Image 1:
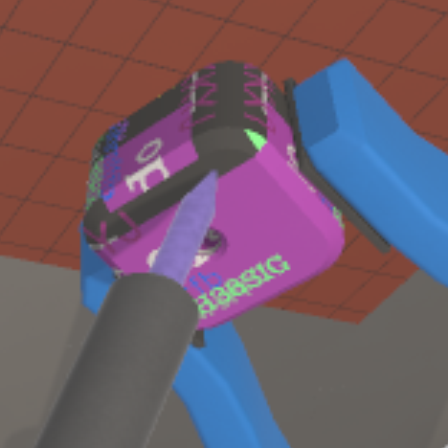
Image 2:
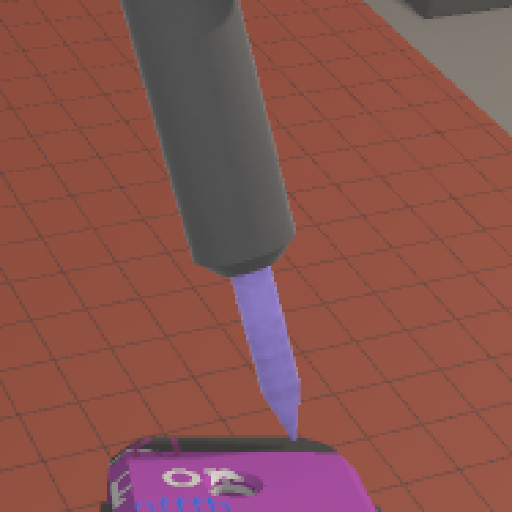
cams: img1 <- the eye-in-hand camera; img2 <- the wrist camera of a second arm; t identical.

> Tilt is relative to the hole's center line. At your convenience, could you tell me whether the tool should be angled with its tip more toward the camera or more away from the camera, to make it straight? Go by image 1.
Away
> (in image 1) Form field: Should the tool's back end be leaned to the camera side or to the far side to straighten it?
The back end should be leaned 9° to the camera side.
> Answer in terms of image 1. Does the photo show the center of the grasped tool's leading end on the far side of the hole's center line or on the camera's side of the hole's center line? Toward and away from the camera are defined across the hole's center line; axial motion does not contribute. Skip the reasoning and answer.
Camera's side
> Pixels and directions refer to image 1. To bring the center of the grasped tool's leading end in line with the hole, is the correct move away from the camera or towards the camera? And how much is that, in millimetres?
Away, 11.8 mm
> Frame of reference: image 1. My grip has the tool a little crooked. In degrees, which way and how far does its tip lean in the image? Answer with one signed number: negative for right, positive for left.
-16°
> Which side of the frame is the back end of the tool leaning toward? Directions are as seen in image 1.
Left
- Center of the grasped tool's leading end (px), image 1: (214, 172)
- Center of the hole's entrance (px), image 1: (202, 245)
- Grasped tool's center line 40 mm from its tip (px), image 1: (101, 419)
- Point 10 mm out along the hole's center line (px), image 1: (201, 294)
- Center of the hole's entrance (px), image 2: (233, 483)
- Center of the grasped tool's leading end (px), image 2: (294, 438)
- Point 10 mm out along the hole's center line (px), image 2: (242, 394)
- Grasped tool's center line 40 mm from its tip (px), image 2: (200, 82)
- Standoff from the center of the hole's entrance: 0.9 mm
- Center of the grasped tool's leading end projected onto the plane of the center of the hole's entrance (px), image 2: (293, 446)
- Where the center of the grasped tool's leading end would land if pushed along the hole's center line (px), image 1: (214, 168)
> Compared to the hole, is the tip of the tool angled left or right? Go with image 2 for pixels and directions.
Right.
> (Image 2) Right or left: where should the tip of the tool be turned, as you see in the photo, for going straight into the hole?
left
